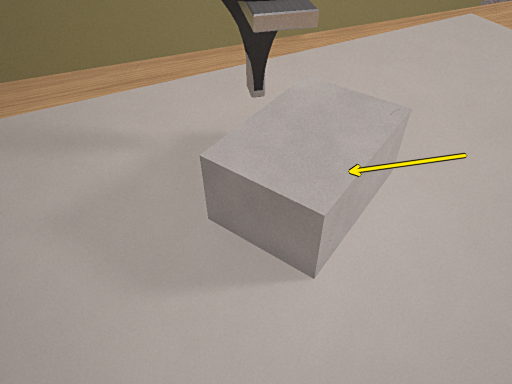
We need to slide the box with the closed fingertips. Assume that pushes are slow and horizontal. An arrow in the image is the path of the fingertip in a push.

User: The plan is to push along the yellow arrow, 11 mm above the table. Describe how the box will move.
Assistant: It slides, and turns counterclockwise by about 5° (seen from above).

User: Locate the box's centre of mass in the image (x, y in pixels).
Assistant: [309, 164]
